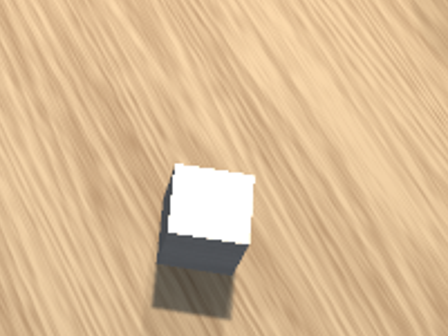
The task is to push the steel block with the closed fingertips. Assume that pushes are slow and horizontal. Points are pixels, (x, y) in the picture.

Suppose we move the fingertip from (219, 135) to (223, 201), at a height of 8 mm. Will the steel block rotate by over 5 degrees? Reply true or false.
true
